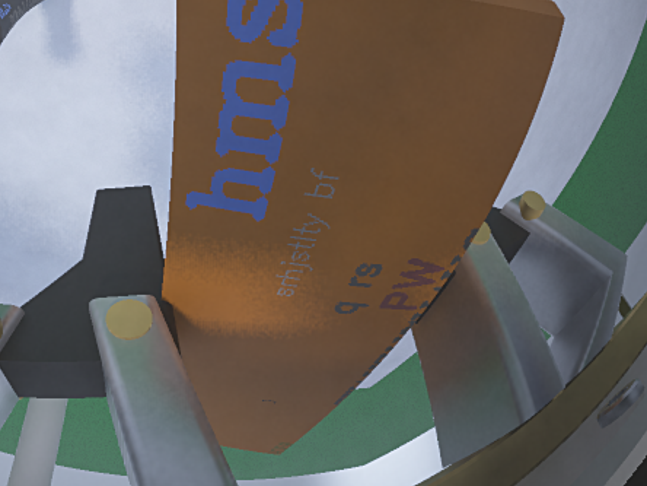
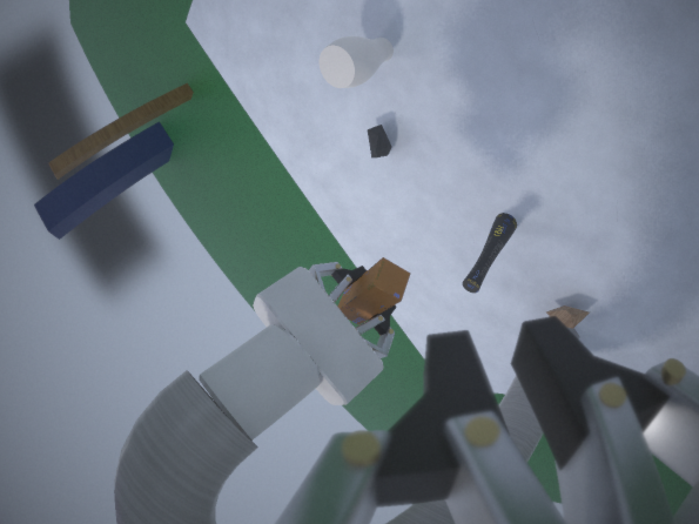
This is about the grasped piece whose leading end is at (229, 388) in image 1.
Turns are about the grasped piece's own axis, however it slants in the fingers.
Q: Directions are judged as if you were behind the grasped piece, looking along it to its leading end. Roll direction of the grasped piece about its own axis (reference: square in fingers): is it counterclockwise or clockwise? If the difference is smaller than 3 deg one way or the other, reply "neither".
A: Clockwise
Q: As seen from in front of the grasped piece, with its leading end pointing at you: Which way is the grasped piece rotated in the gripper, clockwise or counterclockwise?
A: Counterclockwise
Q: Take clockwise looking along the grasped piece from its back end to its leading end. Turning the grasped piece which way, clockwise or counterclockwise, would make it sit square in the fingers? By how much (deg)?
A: 25 deg counterclockwise
